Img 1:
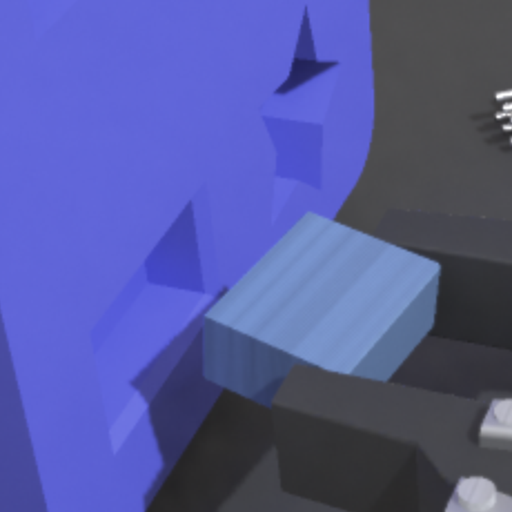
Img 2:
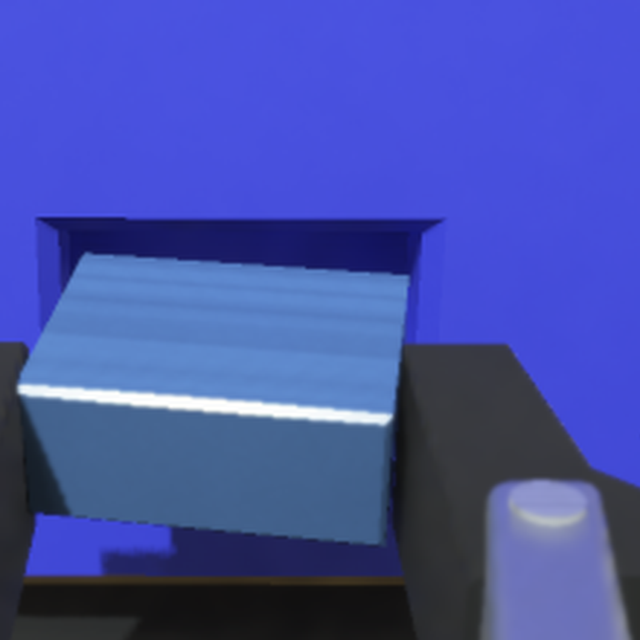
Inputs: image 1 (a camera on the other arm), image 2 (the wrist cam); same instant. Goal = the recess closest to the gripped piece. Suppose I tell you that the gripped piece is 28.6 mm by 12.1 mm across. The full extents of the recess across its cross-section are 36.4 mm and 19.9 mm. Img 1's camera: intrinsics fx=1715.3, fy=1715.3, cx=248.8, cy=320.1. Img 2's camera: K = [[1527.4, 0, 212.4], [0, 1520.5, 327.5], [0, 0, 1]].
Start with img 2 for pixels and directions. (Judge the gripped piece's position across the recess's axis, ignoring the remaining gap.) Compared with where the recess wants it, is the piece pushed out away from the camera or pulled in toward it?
Pulled in
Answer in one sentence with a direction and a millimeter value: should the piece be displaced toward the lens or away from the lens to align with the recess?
It should be displaced 7.7 mm away from the lens.
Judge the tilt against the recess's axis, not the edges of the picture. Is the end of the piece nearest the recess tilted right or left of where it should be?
right
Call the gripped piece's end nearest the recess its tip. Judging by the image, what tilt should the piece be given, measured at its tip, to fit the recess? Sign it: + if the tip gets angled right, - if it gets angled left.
-10°
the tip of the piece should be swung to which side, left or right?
left
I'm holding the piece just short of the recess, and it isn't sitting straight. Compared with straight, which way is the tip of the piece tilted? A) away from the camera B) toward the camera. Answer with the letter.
B
